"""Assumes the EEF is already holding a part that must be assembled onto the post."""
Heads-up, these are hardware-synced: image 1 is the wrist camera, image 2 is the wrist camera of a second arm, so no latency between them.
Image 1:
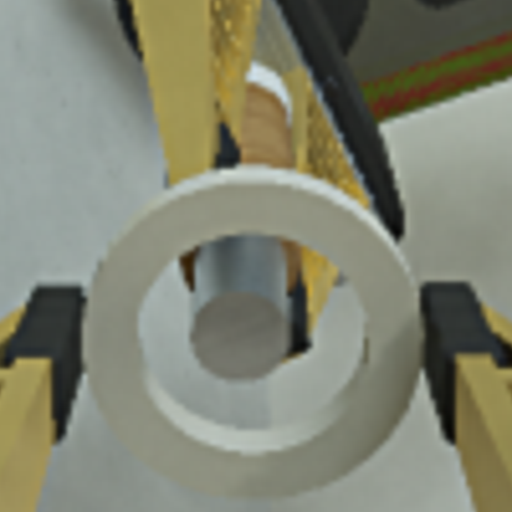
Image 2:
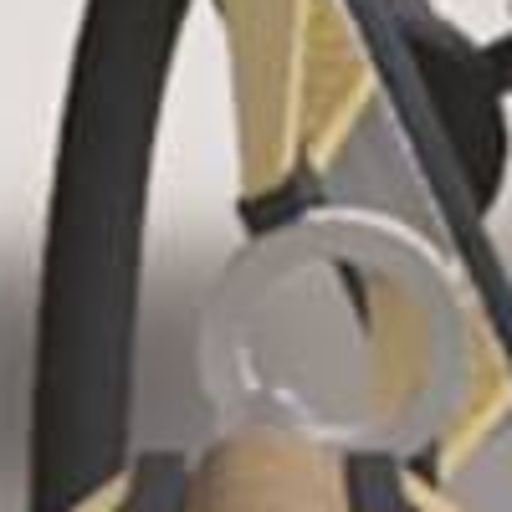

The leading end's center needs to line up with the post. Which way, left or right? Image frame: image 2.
left

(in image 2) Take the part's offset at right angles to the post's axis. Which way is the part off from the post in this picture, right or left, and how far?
Right, 9 mm

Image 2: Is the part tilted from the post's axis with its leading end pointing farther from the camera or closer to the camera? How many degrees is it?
farther, 1°

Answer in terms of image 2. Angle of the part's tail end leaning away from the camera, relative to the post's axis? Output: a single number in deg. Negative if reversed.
-1

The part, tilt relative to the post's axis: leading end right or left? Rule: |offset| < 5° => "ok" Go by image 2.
ok

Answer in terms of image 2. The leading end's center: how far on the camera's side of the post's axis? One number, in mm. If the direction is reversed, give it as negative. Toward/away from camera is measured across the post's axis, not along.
5

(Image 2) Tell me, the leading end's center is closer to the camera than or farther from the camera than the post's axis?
closer
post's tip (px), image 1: (240, 337)
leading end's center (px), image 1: (251, 325)
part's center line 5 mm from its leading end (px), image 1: (251, 344)
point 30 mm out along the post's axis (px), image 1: (239, 472)
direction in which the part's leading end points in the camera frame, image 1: [0.05, -0.24, 0.97]
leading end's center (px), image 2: (334, 350)
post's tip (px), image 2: (265, 436)
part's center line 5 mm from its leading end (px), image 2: (334, 340)
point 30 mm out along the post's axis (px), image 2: (265, 371)
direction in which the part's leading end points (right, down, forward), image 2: [-0.07, 0.22, -0.97]
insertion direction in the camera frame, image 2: [-0.02, 0.20, -0.98]
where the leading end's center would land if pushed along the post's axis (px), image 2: (342, 389)
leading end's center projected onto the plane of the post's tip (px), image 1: (251, 255)
